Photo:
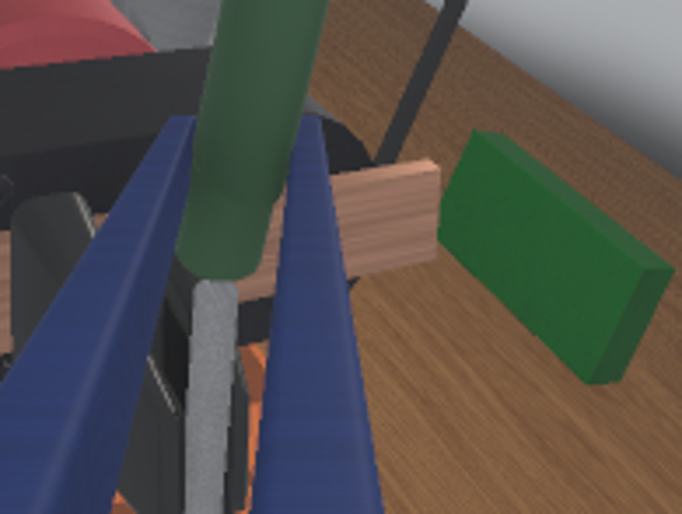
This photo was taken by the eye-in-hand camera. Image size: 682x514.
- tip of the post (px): (216, 291)
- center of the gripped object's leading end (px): (218, 253)
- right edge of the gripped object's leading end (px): (260, 259)
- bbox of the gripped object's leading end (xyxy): [174, 224, 260, 284]
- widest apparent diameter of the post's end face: 44 px
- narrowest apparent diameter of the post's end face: 28 px
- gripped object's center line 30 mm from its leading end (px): (270, 18)
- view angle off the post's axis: 53 degrees
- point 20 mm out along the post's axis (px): (227, 142)
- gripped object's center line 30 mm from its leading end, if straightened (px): (235, 5)
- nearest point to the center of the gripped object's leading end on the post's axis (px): (221, 221)
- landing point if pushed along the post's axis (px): (212, 326)

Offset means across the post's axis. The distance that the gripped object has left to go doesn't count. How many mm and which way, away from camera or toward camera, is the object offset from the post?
6.3 mm toward the camera.

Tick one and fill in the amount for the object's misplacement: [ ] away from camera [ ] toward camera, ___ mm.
Toward camera, 6.3 mm

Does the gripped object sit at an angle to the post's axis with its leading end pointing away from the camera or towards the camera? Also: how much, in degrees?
away, 4 degrees

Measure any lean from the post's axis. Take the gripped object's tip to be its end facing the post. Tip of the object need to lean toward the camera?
Yes

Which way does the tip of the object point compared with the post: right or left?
Left

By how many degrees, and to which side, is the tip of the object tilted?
7° to the left
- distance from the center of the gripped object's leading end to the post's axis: 6.3 mm
